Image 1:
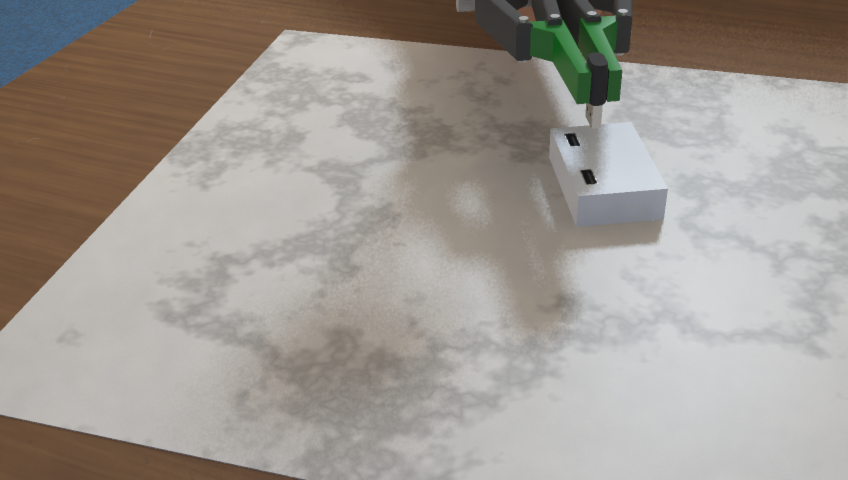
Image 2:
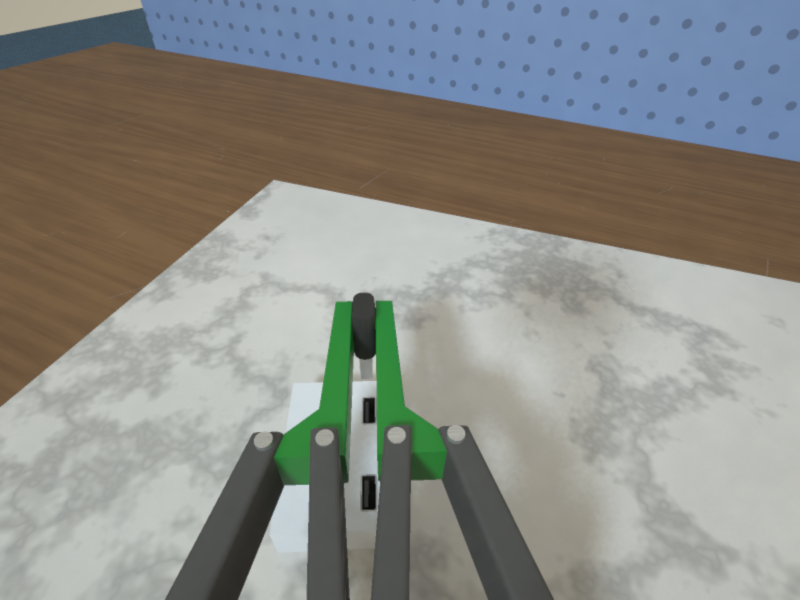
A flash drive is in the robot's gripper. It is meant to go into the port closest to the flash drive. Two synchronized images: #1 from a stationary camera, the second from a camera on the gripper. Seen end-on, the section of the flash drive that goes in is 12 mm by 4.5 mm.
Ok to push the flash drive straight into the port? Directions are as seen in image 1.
Yes. It's lined up and straight, so push it straight in.
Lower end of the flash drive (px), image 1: (593, 122)
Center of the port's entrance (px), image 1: (588, 176)
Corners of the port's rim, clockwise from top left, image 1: (580, 170), (591, 169), (597, 183), (586, 184)
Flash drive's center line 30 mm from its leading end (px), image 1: (597, 62)
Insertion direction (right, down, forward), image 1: [0.03, 0.81, 0.59]
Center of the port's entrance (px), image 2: (369, 410)
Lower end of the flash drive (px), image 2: (366, 366)
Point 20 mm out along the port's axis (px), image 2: (367, 381)
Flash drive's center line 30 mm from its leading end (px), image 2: (363, 308)
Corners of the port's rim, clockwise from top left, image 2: (363, 398), (375, 397), (375, 423), (362, 423)
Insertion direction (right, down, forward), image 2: [-0.02, 0.74, 0.67]
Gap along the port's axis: 29.4 mm
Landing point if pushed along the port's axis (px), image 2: (369, 410)
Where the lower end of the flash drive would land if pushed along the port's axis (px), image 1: (588, 176)
